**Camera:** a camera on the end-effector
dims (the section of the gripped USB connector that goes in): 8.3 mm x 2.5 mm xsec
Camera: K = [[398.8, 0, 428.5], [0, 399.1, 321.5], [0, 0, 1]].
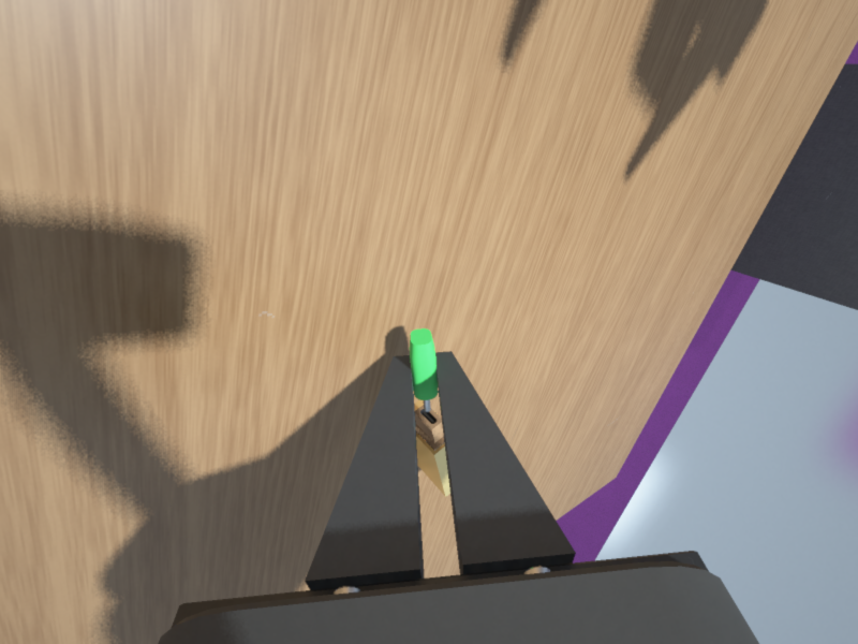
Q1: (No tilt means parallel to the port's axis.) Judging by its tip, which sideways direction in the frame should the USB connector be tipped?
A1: Right

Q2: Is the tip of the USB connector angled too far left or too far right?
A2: Too far left

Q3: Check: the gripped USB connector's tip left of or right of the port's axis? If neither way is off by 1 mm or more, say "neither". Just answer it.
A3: neither

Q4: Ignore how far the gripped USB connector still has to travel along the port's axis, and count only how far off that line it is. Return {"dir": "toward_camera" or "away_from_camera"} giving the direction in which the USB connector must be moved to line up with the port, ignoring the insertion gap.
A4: {"dir": "away_from_camera"}

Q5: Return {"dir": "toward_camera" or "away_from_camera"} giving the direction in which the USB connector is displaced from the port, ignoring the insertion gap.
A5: {"dir": "toward_camera"}

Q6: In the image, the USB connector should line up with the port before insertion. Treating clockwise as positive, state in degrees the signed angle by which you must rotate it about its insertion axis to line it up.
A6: -34°

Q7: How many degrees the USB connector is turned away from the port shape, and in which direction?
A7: 34° clockwise

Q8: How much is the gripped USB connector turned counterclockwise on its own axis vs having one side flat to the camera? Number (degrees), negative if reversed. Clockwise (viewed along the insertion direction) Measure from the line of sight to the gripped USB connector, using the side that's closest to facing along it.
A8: 0

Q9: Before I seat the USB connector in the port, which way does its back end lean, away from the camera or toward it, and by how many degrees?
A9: Away from the camera, by 3 degrees.
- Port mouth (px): (428, 416)
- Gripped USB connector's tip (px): (426, 403)
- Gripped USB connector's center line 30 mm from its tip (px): (421, 339)
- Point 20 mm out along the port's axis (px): (419, 381)
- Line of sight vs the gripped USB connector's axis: 42°
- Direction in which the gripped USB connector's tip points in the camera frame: [0.06, 0.81, 0.59]
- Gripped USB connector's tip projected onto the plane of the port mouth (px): (430, 418)
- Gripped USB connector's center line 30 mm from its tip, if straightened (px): (411, 345)
